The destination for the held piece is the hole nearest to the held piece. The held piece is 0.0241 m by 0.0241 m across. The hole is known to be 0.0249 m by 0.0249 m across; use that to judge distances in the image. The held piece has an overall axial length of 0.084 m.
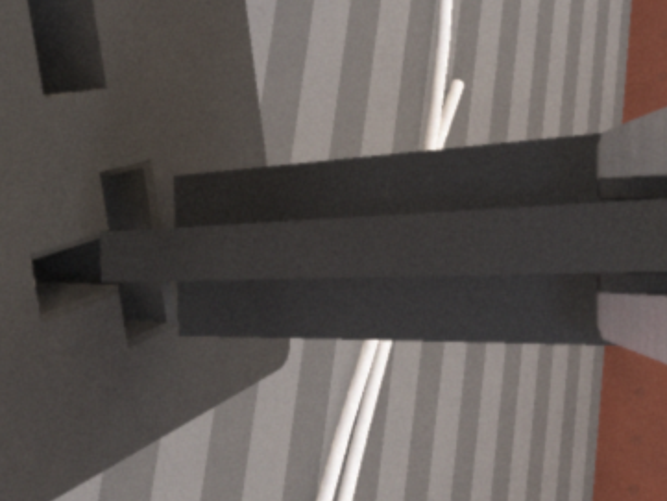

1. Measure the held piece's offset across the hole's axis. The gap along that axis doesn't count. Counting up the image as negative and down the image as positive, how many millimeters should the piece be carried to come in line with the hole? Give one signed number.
+2 mm
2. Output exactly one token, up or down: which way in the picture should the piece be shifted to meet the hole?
down
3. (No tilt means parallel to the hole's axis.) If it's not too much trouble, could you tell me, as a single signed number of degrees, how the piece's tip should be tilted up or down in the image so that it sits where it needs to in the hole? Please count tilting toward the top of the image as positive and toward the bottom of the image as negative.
+2°
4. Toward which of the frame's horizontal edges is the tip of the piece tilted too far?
Toward the bottom edge
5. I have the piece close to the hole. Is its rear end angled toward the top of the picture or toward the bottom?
Top
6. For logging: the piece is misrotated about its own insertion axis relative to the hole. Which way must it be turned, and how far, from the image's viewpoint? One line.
counterclockwise 13 degrees
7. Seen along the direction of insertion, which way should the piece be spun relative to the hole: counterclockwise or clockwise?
It should be spun counterclockwise.
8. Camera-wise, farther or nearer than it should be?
Farther
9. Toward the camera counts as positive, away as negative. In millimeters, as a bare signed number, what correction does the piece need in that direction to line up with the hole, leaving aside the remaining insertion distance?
6
